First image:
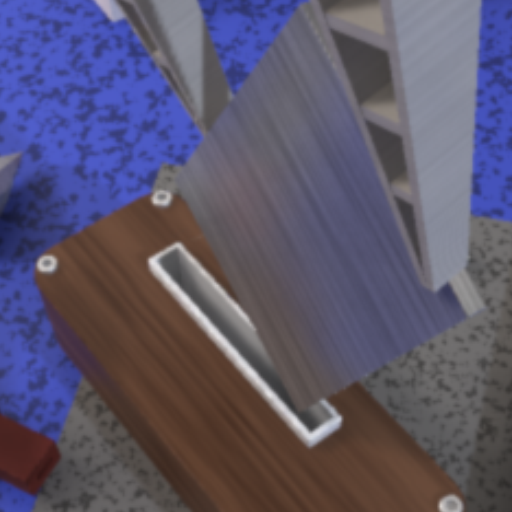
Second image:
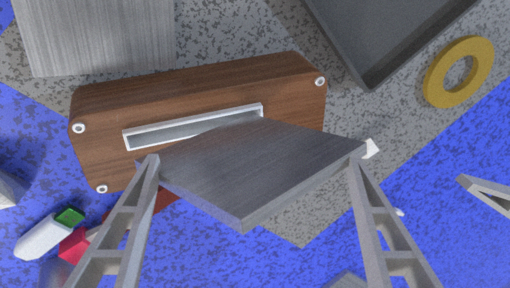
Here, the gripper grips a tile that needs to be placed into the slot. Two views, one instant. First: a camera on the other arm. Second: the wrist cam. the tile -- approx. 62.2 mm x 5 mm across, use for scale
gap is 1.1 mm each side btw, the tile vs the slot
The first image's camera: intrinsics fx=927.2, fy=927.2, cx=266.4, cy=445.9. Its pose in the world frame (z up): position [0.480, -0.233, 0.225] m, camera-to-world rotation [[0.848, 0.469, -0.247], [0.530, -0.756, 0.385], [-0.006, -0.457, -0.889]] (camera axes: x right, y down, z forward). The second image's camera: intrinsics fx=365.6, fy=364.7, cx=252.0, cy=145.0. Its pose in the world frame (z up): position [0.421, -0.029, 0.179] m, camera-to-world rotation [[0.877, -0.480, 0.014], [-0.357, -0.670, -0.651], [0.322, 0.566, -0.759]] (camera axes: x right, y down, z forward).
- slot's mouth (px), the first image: (240, 334)
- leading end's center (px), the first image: (244, 292)
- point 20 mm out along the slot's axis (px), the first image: (237, 285)
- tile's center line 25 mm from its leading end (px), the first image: (292, 249)
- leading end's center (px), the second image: (199, 139)
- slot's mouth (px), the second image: (197, 128)
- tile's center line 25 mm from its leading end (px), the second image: (235, 152)
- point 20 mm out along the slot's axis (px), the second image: (206, 152)
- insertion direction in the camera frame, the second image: [-0.32, -0.57, 0.76]
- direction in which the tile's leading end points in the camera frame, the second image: [-0.68, -0.23, 0.70]
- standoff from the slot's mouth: 0.0133 m
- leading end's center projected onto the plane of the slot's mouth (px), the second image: (193, 123)
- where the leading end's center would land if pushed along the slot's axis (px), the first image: (246, 325)
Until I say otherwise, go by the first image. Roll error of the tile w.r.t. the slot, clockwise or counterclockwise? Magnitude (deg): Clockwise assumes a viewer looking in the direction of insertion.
3 degrees clockwise
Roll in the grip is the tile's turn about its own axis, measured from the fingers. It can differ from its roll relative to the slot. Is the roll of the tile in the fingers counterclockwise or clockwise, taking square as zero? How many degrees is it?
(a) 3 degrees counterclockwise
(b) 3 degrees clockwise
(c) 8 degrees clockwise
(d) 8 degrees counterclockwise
d
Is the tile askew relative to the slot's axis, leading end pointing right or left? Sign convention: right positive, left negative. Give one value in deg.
-25
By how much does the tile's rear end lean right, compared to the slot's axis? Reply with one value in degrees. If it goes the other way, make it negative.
25
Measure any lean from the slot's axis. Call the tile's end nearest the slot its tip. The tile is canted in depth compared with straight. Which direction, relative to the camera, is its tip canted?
Away from the camera
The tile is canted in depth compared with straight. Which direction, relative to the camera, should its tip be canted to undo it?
Toward the camera
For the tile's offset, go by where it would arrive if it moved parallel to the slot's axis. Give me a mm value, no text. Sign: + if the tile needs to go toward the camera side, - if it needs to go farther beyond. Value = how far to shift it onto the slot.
2.8
